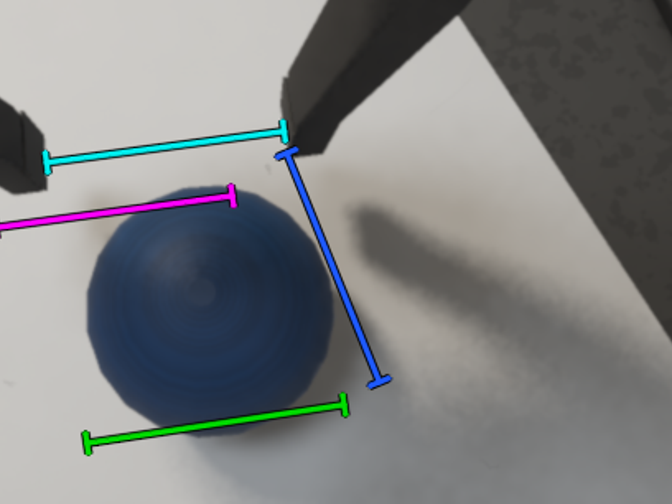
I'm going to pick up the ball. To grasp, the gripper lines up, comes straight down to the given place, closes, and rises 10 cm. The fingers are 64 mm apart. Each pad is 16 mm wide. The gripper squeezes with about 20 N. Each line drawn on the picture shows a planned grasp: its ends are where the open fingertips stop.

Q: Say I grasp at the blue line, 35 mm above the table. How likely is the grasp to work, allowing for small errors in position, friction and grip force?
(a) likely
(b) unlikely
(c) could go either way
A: b
